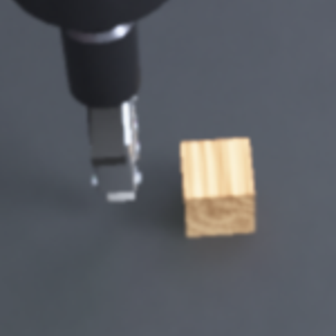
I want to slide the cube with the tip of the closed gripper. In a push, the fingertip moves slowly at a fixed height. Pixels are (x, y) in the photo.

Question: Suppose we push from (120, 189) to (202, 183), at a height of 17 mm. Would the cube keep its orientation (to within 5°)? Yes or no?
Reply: Yes
